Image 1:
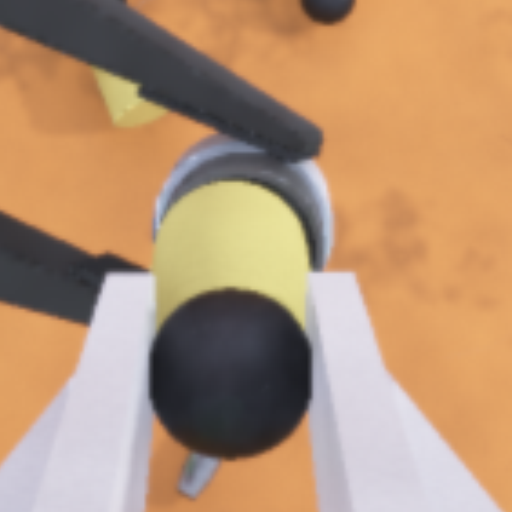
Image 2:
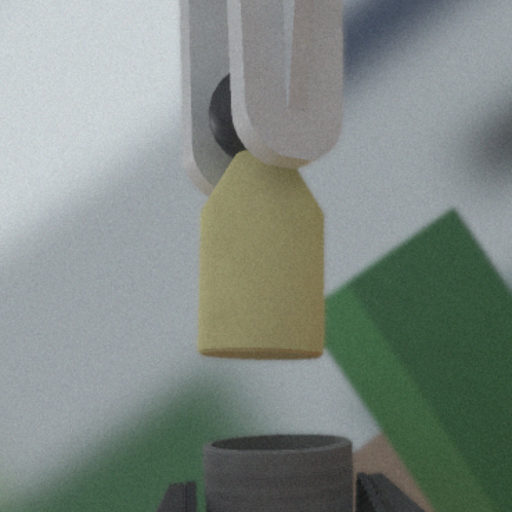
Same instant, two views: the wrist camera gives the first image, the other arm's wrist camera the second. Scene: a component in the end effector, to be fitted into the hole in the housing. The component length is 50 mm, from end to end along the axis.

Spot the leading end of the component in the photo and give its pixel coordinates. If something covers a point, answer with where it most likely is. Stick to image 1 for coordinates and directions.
(230, 253)
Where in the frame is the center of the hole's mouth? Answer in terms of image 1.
(239, 251)
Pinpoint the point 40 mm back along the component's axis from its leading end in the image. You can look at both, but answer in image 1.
(230, 370)
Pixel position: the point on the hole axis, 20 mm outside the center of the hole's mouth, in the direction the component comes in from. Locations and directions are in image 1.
(234, 286)
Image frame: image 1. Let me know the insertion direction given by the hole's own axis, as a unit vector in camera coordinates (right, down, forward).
[0.01, -0.10, 0.99]
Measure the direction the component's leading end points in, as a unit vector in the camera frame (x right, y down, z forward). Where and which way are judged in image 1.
[-0.03, -0.19, 0.98]
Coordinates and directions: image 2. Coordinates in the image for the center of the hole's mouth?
(277, 441)
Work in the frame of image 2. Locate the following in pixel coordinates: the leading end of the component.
(260, 356)
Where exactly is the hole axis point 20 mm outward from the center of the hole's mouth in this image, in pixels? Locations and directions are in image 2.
(272, 317)
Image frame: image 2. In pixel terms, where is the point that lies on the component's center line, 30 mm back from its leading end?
(262, 174)
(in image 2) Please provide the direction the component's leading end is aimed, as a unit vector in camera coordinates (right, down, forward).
[-0.03, 1.00, -0.01]
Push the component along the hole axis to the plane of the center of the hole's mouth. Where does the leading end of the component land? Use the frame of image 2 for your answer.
(264, 443)
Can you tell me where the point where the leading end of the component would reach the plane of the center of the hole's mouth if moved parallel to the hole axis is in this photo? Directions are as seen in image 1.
(234, 232)
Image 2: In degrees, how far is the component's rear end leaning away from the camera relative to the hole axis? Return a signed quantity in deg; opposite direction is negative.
4.4
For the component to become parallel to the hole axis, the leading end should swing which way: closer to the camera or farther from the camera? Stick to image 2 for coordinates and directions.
Farther
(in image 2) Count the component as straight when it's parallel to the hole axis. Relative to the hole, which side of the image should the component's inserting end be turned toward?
Right
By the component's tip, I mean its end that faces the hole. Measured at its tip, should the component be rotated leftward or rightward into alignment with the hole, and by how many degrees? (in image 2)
Rightward, 3.8°
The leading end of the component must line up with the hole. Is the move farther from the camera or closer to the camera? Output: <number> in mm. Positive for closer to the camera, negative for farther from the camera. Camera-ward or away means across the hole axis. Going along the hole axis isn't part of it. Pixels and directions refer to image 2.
-2
